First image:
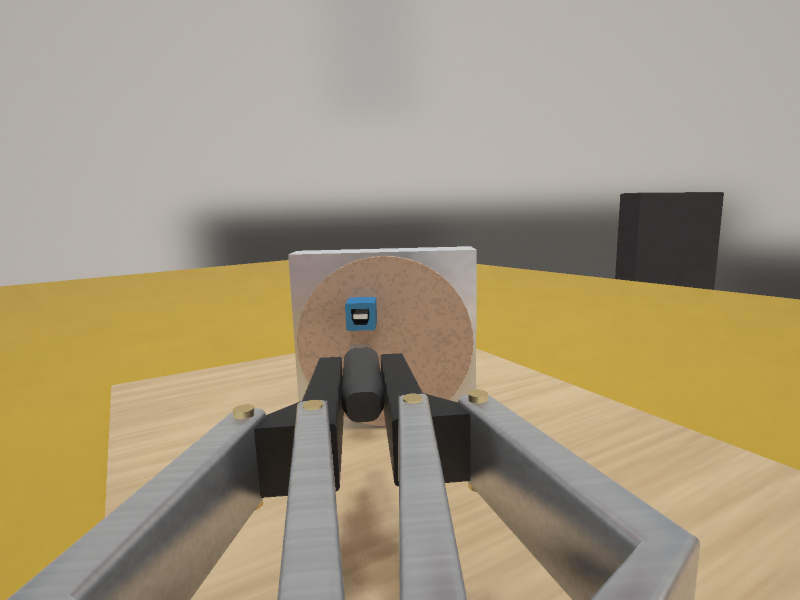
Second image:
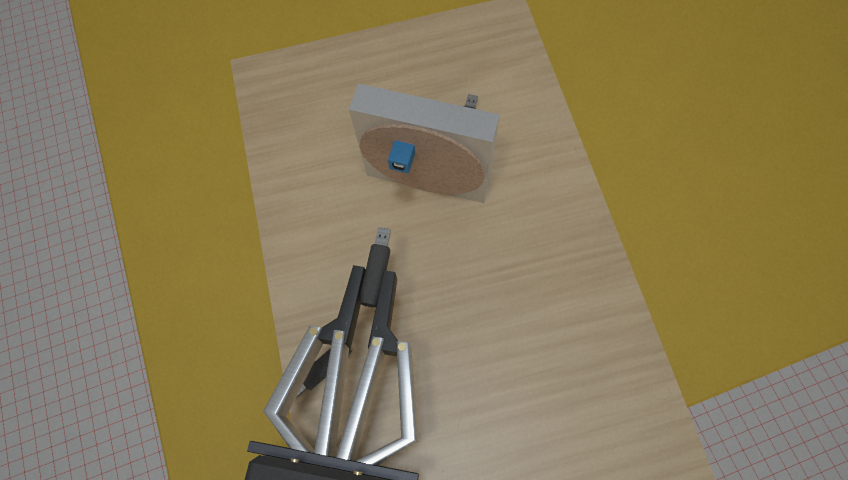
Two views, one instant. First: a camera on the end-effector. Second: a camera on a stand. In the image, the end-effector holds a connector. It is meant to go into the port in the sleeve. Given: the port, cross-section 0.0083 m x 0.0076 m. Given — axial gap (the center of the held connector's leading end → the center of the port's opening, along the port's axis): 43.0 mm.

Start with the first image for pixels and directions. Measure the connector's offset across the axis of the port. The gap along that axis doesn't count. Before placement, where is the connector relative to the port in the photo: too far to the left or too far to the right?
It's too far to the right.

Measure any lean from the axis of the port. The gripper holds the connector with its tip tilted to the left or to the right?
The tip is tilted to the left.

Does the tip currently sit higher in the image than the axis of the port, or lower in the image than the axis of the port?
lower

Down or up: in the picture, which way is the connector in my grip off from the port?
down

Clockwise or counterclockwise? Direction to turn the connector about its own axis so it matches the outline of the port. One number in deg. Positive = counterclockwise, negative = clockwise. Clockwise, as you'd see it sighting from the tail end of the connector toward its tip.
0
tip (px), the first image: (361, 353)
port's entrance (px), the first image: (360, 316)
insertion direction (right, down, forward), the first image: [0.00, -0.19, 0.98]
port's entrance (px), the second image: (398, 167)
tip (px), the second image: (384, 230)
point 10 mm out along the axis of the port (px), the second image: (394, 180)
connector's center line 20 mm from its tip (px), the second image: (378, 259)
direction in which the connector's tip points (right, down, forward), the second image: [0.18, -0.92, 0.34]
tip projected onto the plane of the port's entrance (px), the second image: (404, 171)
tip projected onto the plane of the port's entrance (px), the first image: (368, 325)

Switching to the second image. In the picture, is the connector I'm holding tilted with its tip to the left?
Yes

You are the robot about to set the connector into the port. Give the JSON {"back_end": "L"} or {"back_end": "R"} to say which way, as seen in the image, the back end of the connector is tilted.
{"back_end": "R"}
